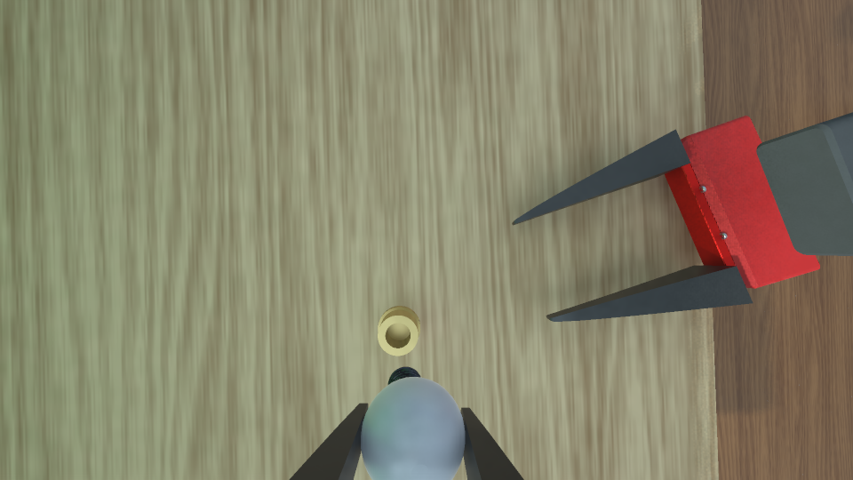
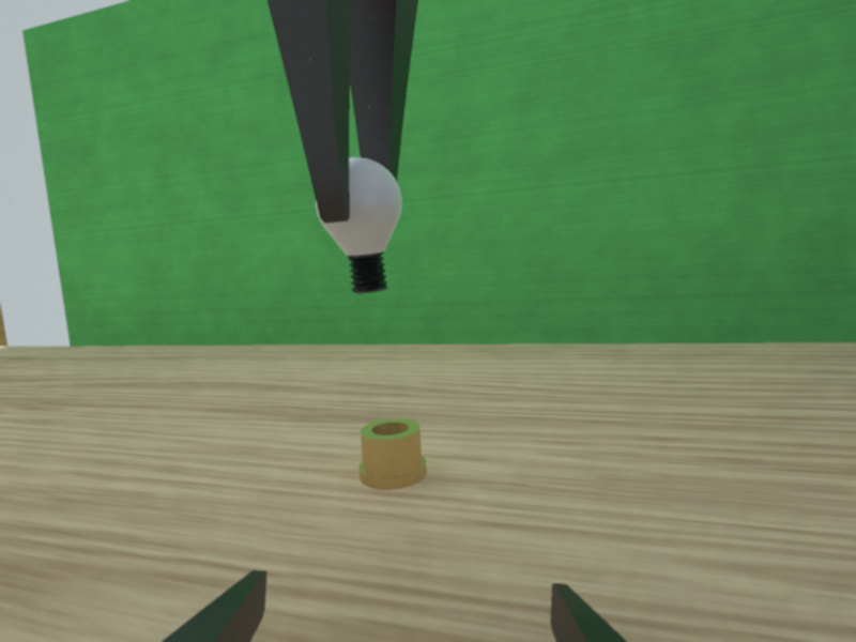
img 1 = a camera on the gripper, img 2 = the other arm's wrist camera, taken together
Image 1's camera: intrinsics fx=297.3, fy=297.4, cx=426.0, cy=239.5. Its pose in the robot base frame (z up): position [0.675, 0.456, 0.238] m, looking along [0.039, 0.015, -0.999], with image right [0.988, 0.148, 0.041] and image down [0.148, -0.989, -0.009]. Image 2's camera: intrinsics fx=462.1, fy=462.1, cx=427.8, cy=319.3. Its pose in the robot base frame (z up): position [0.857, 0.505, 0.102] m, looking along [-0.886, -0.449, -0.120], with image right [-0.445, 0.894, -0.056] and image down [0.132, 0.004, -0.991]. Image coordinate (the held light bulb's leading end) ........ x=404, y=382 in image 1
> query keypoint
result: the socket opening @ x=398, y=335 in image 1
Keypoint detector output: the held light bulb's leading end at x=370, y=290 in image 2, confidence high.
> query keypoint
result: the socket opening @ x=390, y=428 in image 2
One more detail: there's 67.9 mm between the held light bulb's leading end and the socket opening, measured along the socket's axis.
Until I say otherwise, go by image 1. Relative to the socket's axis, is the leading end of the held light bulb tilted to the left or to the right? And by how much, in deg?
6 deg left
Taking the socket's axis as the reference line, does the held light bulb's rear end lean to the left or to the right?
right
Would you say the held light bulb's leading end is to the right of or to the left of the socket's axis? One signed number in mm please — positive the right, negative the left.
7
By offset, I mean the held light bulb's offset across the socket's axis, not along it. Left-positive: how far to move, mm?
7 mm
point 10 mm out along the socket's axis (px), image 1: x=397, y=340
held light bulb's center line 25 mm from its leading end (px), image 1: x=409, y=411
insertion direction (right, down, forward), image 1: [-0.04, 0.01, 1.00]
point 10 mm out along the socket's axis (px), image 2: x=388, y=408
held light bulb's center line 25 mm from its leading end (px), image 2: x=363, y=234
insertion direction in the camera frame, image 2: [0.06, 0.99, 0.12]
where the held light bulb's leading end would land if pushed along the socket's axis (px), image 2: x=380, y=433
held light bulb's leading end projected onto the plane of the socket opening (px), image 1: x=407, y=338
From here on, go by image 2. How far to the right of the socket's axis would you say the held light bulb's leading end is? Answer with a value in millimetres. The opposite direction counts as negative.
-5
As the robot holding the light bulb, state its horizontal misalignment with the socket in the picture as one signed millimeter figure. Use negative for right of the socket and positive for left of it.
+5 mm
